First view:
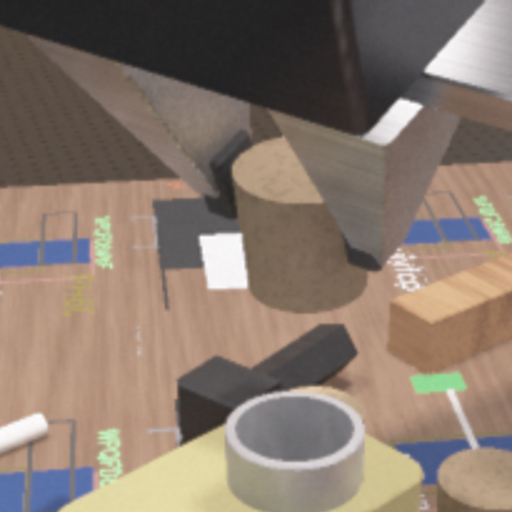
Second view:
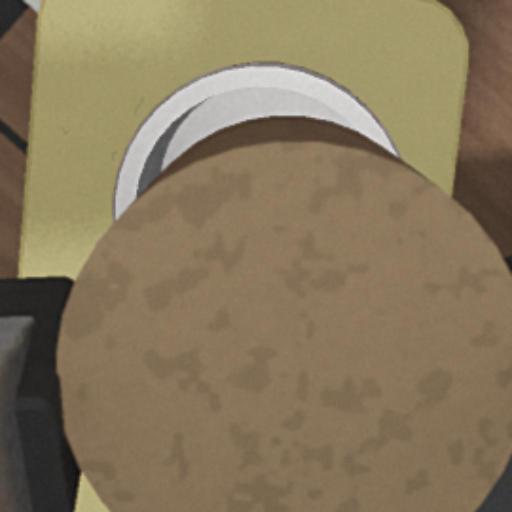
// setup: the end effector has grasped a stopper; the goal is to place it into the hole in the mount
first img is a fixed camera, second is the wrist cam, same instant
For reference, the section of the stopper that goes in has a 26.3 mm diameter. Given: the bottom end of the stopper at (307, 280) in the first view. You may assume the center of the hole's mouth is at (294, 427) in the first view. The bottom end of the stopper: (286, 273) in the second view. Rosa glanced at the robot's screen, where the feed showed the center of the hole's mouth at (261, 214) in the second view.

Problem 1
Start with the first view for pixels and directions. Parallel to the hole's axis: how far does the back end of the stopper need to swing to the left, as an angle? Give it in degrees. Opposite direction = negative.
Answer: -1
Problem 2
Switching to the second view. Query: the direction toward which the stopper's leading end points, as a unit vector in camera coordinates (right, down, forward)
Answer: [-0.04, -0.23, 0.97]
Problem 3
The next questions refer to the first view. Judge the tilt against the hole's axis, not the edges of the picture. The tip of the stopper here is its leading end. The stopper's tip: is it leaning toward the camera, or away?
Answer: away
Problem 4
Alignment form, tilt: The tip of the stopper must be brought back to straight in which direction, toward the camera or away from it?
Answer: The tip must be brought back 5° toward the camera.
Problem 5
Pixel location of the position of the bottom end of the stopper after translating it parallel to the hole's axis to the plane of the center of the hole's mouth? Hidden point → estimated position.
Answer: (305, 432)
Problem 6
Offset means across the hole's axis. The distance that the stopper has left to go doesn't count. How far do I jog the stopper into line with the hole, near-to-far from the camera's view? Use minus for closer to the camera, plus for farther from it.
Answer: +2 mm
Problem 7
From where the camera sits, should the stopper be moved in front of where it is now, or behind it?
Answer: behind
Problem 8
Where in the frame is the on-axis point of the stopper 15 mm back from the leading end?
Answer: (306, 211)
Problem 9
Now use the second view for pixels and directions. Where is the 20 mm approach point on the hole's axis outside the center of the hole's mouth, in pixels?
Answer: (254, 243)
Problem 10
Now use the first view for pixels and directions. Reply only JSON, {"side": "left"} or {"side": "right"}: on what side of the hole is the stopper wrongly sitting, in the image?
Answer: {"side": "right"}
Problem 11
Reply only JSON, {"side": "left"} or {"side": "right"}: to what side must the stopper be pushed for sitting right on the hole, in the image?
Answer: {"side": "left"}
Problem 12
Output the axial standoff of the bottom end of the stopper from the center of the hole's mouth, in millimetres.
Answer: 37
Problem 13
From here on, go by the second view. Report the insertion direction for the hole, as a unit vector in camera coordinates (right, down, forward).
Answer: [-0.01, -0.15, 0.99]
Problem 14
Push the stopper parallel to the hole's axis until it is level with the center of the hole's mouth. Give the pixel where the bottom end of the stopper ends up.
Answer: (290, 213)
